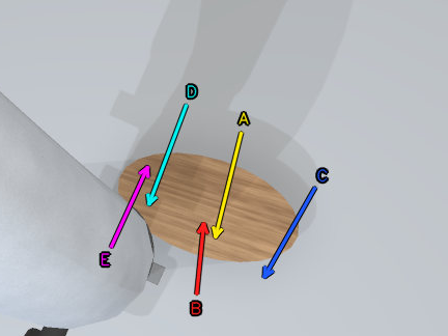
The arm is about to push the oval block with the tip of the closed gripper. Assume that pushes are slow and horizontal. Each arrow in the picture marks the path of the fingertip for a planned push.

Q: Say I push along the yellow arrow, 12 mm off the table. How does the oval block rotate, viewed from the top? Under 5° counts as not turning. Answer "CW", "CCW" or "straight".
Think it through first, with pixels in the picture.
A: The push goes from (241, 133) to (215, 236).
In the picture, it goes mostly down.
The center of mass is at (207, 207).
The push's line passes right of the center of mass.
Pushing down, right of the center of mass, turns it clockwise.
Answer: CW
